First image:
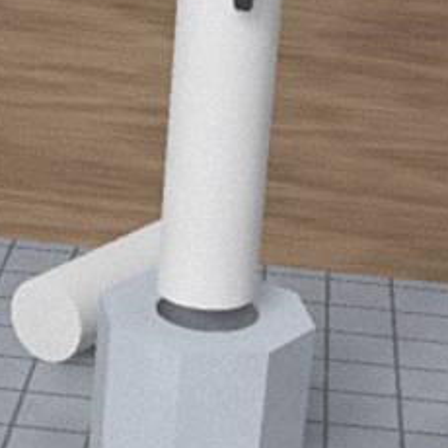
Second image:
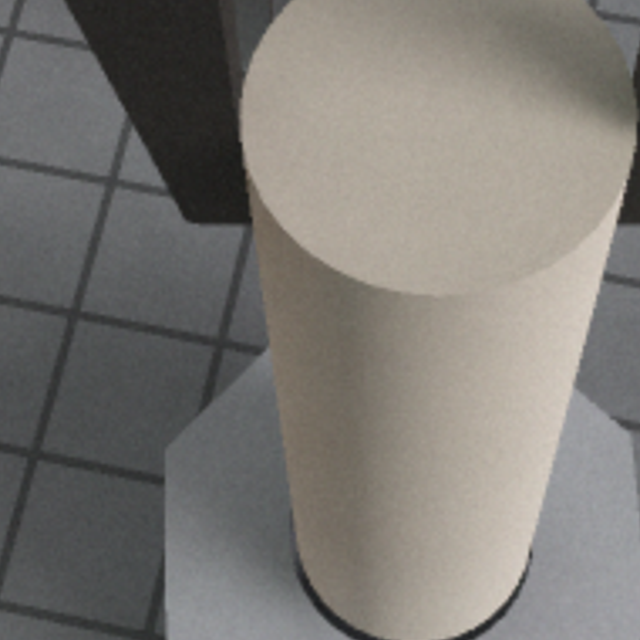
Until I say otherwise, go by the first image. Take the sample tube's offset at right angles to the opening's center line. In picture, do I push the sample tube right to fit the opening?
Yes
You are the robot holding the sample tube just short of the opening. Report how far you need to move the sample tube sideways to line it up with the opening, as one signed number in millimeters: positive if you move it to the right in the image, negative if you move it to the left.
+1 mm
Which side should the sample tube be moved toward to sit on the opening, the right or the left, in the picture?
right
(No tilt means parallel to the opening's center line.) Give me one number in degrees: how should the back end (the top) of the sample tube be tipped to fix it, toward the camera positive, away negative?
+2°
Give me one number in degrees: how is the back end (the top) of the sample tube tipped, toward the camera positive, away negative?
-2°
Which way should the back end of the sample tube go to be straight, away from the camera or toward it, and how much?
Toward the camera, 2 degrees.
